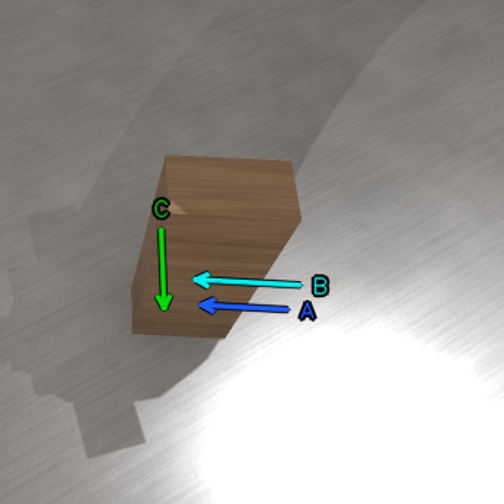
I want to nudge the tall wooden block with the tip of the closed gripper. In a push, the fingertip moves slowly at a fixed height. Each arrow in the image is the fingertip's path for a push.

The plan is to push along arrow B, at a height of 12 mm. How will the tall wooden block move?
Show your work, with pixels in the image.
The push goes from (299, 285) to (195, 279).
In the image, it goes mostly left.
The center of mass is at (199, 260). Projected to the push's height, it's at (183, 298).
The push's line passes above the center of mass.
Pushing left, above the center of mass, turns it counterclockwise.
Answer: It slides, and turns counterclockwise by about 20° (seen from above).
